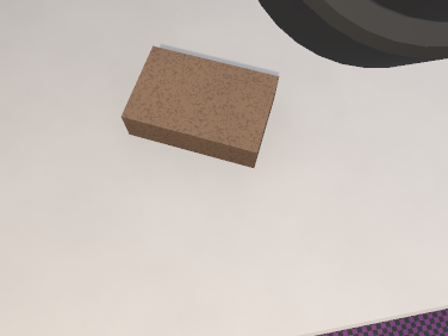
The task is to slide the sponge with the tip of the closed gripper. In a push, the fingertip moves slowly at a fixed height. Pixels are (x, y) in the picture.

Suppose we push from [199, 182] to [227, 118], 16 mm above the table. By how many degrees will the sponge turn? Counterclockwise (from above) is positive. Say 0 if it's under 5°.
24
